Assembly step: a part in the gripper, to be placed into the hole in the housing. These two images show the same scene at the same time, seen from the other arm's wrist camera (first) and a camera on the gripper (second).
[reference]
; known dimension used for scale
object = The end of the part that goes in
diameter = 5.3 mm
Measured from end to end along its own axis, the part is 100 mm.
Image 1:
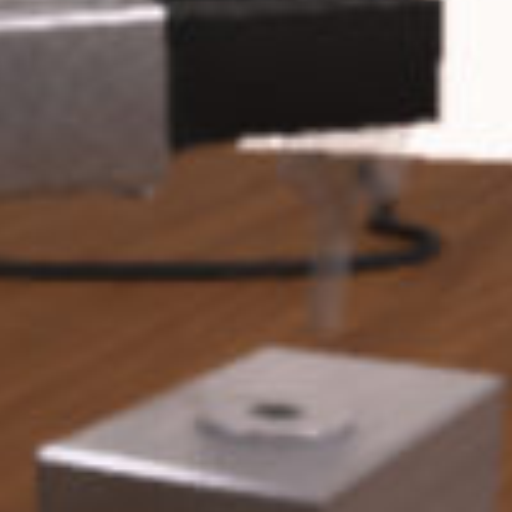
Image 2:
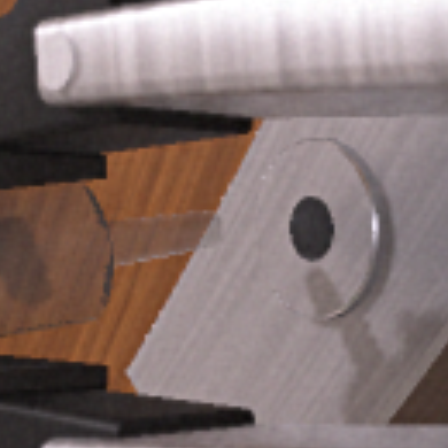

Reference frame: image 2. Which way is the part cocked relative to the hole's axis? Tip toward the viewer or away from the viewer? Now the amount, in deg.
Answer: toward, 7°
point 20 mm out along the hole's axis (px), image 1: [280, 266]
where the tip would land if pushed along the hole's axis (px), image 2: [277, 225]
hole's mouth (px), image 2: [311, 228]
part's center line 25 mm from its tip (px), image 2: [32, 256]
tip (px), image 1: [322, 329]
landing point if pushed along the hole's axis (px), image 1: [319, 410]

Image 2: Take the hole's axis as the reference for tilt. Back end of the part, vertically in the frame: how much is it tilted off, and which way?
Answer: 5°, down

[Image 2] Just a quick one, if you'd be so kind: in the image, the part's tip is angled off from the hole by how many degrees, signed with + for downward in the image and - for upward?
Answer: -5°
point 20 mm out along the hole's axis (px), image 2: [190, 233]
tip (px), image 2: [213, 228]

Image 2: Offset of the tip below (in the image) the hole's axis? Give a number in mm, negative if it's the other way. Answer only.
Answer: -0.5
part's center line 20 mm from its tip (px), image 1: [340, 180]
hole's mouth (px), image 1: [276, 411]

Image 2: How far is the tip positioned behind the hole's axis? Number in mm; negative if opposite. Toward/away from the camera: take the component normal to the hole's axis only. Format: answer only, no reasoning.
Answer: 6.1

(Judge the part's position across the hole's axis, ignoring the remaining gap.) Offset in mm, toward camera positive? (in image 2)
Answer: -6.1 mm

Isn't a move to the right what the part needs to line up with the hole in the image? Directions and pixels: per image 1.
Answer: No

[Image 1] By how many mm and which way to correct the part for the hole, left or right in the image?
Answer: 5.9 mm left
